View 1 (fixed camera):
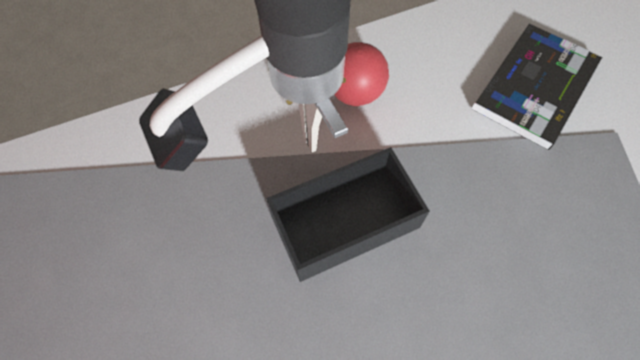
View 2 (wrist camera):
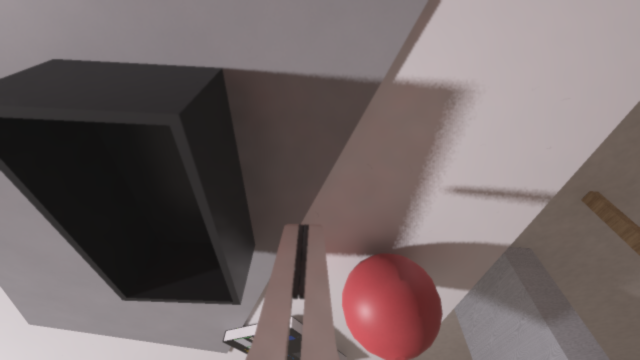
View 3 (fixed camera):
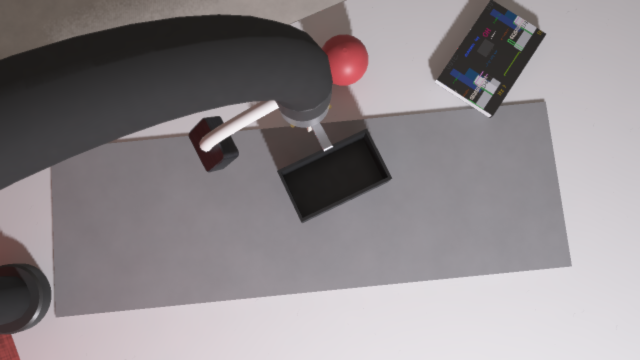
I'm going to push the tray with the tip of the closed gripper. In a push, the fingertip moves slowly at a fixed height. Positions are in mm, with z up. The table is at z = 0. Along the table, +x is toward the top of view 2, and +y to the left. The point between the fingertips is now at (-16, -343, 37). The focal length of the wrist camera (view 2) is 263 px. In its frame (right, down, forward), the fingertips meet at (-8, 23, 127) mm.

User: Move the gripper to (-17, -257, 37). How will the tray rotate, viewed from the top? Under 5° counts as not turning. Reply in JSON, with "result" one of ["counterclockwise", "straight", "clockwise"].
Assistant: {"result": "straight"}

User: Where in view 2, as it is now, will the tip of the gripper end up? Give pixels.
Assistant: (128, 225)

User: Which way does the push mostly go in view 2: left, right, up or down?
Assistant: left

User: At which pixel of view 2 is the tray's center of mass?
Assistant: (168, 197)

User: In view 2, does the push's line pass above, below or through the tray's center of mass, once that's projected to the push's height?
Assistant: Through it

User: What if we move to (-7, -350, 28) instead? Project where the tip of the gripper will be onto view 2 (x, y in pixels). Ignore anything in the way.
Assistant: (317, 200)
